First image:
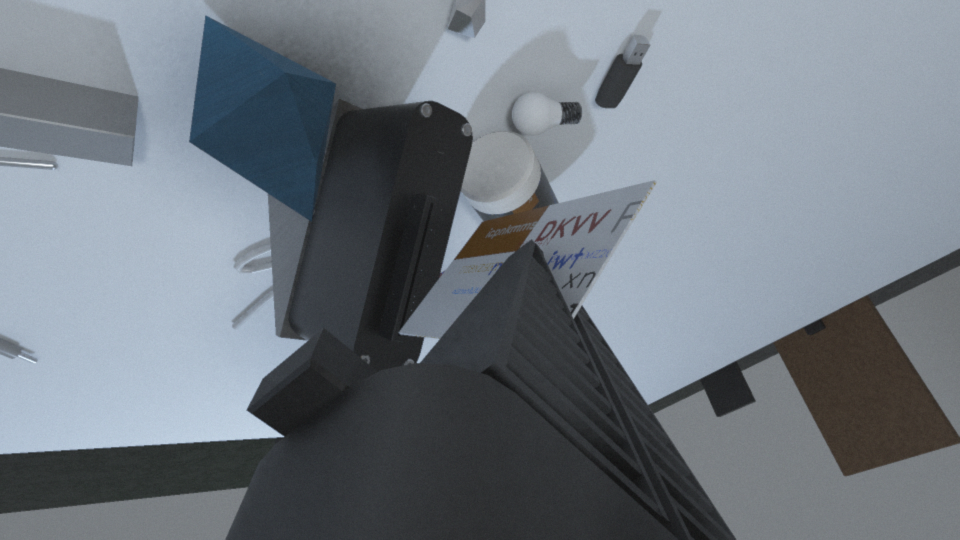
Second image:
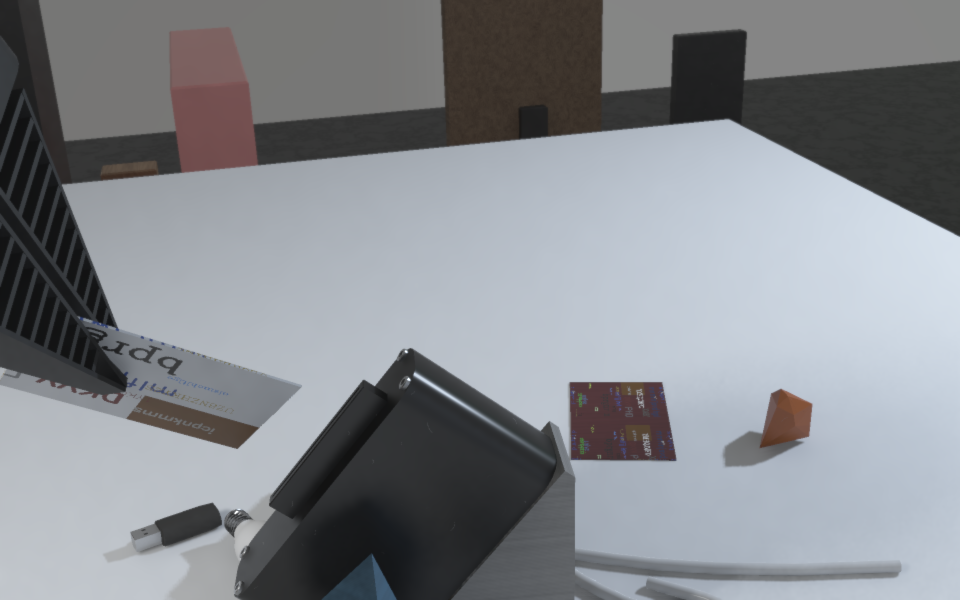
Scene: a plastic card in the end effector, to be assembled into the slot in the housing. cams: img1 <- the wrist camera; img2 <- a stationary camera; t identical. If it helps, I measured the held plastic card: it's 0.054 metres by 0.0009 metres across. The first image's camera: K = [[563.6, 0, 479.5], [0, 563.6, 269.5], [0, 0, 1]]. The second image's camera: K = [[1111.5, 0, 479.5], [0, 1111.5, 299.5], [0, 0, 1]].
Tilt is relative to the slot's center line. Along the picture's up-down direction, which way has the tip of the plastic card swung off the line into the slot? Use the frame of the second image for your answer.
Upward
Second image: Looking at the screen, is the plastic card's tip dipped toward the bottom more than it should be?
No
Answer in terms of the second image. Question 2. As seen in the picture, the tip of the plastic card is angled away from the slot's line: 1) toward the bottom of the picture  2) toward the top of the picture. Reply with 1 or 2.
2
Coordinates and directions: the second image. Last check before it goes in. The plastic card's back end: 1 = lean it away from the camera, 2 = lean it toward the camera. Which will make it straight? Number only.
1
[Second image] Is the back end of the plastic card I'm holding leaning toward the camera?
Yes.
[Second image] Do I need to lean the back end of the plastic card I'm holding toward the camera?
No.
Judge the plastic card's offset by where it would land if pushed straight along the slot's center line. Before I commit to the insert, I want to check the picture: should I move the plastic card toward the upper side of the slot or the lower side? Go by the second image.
Move it toward the upper side in the picture.
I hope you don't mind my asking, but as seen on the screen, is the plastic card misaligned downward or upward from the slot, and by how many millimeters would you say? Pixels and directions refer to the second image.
Downward, 1 mm
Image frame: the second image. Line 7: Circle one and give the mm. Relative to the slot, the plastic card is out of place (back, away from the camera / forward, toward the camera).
Forward, toward the camera, 1 mm
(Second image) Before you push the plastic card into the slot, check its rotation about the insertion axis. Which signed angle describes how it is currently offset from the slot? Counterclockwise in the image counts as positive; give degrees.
-30°
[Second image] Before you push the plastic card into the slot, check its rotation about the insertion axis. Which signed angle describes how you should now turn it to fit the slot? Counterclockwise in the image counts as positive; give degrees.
+30°
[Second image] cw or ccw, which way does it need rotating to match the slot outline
ccw
